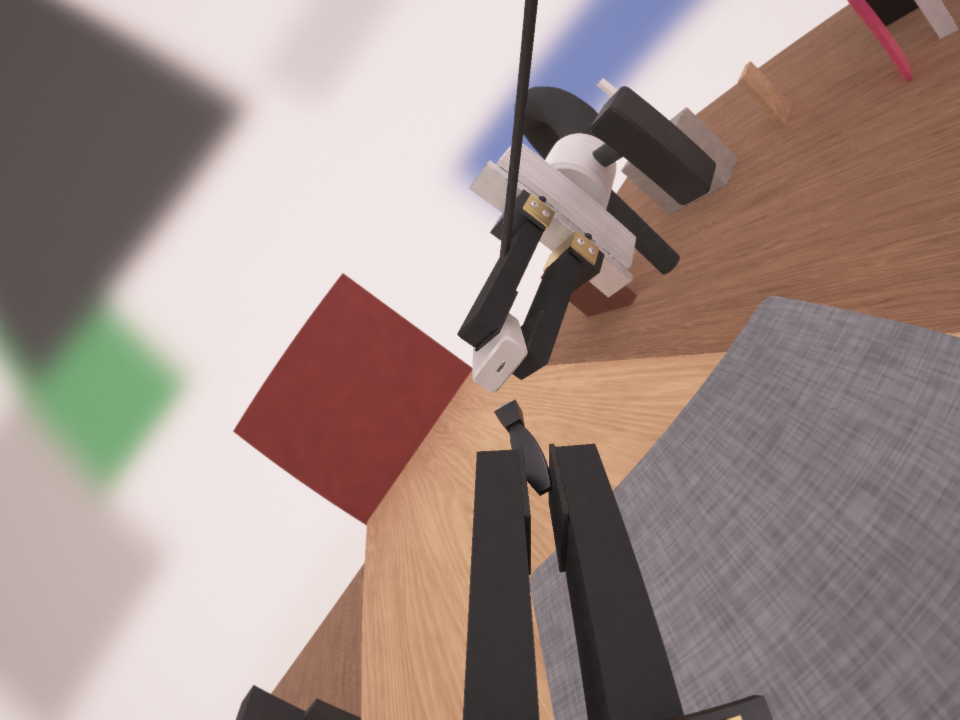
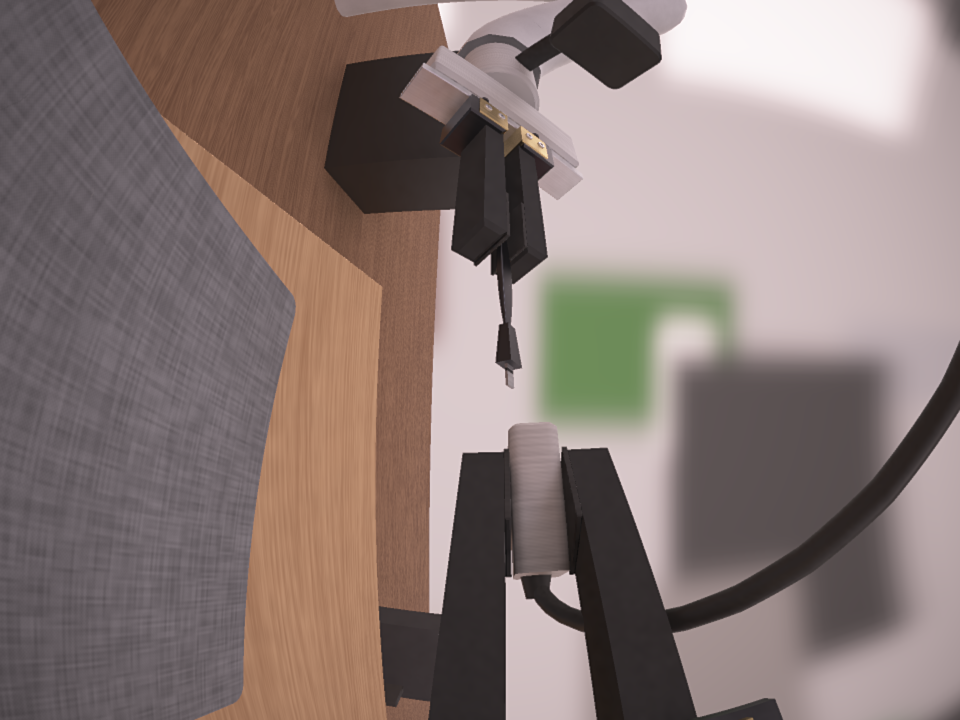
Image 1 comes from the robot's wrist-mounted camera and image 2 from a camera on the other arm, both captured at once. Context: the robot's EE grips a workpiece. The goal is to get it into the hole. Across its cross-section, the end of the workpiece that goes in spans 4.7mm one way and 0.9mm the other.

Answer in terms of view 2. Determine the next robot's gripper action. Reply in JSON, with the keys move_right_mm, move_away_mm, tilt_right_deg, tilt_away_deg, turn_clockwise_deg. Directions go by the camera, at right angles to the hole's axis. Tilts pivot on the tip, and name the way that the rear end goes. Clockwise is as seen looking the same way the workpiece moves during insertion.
{"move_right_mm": 4.1, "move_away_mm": -4.4, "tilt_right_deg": -1, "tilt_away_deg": 11, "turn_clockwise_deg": -26}

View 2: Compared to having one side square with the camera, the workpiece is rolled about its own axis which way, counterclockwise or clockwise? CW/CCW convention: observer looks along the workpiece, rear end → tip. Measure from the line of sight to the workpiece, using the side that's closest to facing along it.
Clockwise

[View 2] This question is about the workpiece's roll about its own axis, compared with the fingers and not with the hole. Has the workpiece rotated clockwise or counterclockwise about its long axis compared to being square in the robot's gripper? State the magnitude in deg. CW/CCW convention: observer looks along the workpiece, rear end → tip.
Counterclockwise, 25°
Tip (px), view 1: (504, 404)
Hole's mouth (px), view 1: (501, 367)
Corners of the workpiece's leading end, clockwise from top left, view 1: (498, 406), (509, 400), (510, 402), (499, 408)
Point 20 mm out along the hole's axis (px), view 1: (504, 390)
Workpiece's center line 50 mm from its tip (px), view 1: (535, 469)
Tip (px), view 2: (510, 386)
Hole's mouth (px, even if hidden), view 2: (527, 439)
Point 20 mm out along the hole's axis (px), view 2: (522, 378)
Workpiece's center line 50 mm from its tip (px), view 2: (503, 255)
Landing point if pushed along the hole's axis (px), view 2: (513, 445)
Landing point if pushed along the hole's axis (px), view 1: (502, 381)
